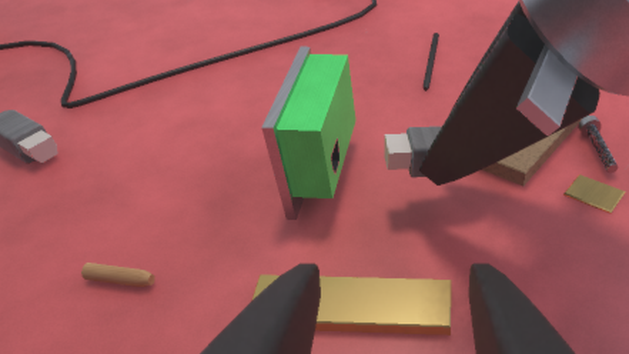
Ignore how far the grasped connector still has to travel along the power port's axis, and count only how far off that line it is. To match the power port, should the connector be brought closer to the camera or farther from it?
Farther
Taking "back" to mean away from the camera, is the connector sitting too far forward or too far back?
too far forward
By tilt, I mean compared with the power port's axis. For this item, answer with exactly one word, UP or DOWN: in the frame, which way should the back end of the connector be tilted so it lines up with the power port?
DOWN
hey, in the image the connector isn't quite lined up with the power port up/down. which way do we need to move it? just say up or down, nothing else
down
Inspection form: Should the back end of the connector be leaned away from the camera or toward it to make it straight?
The back end should be leaned 16° toward the camera.
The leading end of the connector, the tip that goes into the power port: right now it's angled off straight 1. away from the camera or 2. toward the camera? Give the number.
2
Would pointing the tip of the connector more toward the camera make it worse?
Yes
